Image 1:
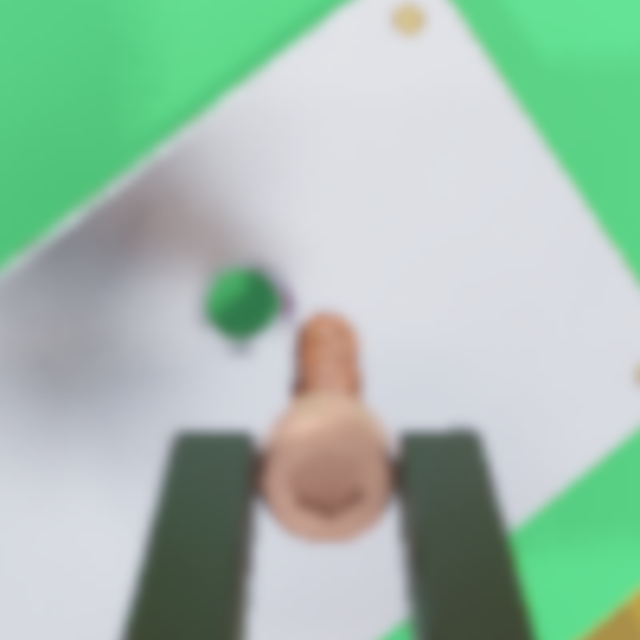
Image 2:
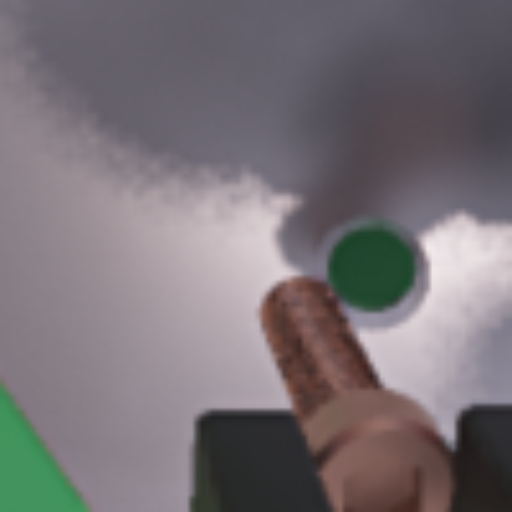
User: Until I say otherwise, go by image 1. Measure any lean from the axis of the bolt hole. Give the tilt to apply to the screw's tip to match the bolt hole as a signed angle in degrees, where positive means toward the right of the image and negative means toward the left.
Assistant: -15°

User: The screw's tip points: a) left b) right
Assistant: b

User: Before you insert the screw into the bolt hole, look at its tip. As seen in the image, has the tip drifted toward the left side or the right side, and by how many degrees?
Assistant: The right side, 15 degrees

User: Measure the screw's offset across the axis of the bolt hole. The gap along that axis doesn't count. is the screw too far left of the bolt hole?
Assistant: no

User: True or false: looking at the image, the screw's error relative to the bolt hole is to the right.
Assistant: True

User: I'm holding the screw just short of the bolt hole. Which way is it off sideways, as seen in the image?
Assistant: Right.
